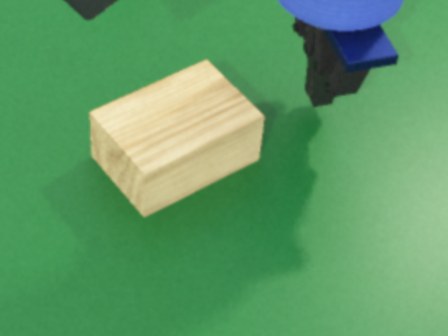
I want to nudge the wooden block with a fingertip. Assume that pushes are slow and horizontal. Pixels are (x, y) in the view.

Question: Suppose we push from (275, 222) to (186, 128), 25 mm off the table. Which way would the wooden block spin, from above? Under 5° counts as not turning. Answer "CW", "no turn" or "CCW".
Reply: no turn
